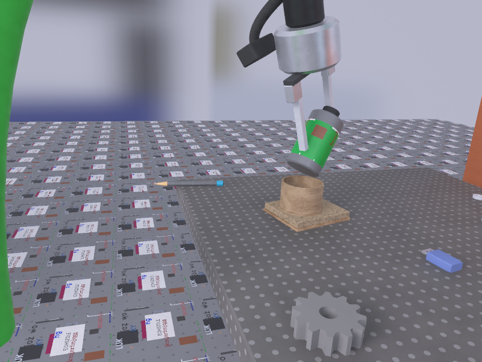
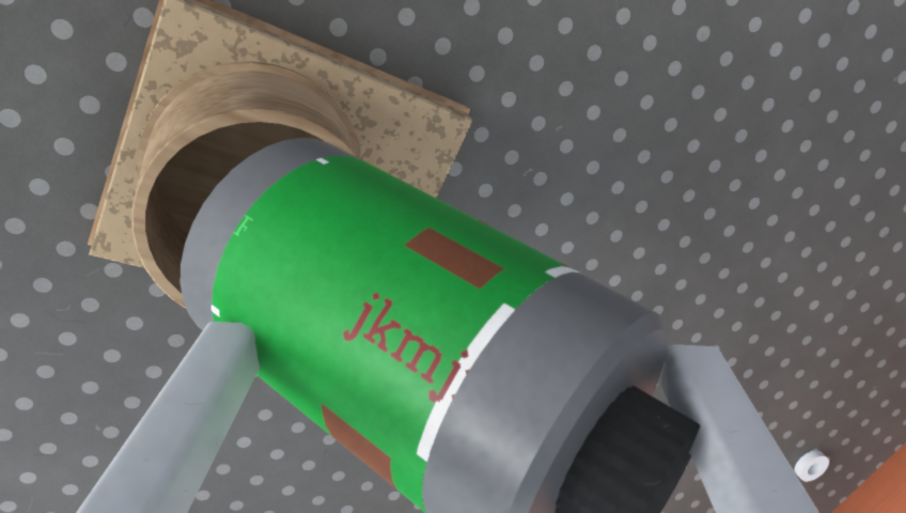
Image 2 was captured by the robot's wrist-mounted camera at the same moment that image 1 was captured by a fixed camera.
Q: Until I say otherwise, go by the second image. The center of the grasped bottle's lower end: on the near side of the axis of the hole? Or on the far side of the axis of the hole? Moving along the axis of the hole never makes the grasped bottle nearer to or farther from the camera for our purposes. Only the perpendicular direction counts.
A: Near side
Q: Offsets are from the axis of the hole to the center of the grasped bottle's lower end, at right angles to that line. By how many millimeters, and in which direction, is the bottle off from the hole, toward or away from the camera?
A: 4.1 mm toward the camera
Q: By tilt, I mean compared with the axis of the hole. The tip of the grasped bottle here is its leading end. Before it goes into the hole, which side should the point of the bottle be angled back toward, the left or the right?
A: It should be angled back toward the right.
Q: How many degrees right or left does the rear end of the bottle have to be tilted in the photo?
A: 33° left.
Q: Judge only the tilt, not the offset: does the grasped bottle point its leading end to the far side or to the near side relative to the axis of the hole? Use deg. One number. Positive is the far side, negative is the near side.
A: -10
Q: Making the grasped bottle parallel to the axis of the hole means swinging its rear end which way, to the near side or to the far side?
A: Near side
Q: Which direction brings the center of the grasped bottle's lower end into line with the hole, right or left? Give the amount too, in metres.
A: Left, 0.0025 m
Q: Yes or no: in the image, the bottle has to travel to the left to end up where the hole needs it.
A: Yes
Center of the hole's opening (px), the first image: (302, 181)
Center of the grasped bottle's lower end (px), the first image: (301, 169)
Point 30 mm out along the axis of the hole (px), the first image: (304, 160)
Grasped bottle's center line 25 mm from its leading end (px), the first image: (309, 153)
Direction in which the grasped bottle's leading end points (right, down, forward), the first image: [-0.46, 0.88, -0.11]
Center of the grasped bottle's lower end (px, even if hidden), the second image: (275, 240)
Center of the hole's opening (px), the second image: (262, 227)
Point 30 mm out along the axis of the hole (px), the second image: (270, 288)
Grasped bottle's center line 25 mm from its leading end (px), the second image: (353, 291)
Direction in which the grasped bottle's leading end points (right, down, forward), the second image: [-0.76, -0.43, 0.48]
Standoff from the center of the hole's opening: 0.0165 m
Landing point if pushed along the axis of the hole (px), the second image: (270, 210)
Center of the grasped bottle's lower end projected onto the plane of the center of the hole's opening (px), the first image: (300, 180)
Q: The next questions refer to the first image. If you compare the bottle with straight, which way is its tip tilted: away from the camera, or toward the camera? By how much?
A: Toward the camera, 28 degrees
